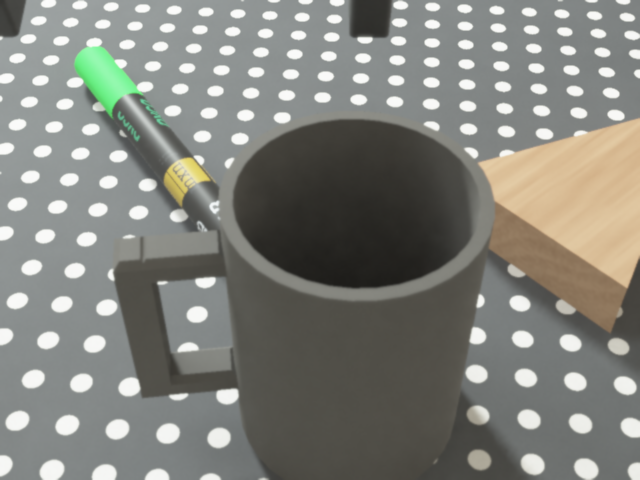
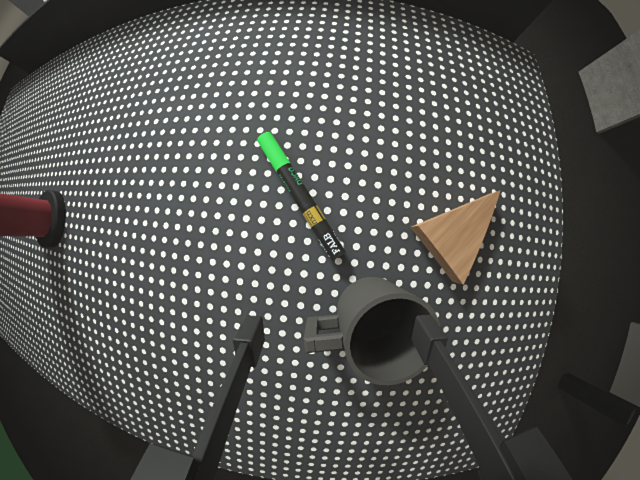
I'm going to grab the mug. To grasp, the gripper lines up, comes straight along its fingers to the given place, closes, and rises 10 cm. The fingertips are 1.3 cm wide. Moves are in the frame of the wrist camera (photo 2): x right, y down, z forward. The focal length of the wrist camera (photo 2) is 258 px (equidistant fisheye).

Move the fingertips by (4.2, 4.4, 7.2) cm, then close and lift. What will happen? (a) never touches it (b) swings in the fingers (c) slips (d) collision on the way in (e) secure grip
e

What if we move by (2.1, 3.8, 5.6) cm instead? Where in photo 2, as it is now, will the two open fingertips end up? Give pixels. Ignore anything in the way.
(310, 352) and (410, 348)

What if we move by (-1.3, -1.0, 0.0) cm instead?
(239, 307) and (391, 310)

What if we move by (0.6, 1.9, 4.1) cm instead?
(286, 335) and (398, 334)

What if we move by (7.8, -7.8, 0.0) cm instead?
(418, 173) and (524, 186)

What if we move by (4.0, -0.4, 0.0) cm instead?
(344, 322) and (477, 313)

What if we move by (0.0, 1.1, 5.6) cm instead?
(280, 317) and (386, 318)

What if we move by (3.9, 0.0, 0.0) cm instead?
(342, 330) and (475, 320)

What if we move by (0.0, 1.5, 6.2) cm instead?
(282, 320) and (383, 320)
